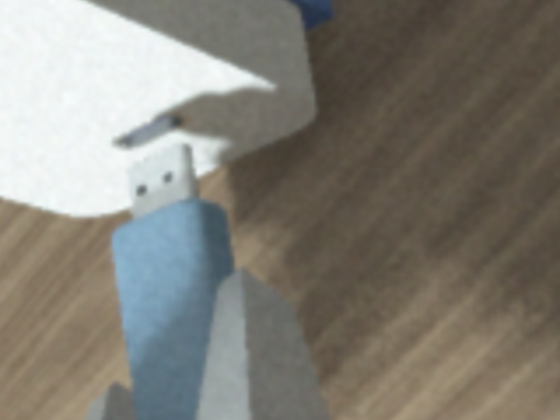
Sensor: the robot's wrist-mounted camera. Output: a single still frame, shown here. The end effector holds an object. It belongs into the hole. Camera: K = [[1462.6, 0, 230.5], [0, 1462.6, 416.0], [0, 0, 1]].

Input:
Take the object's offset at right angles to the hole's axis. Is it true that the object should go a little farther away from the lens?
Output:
Yes
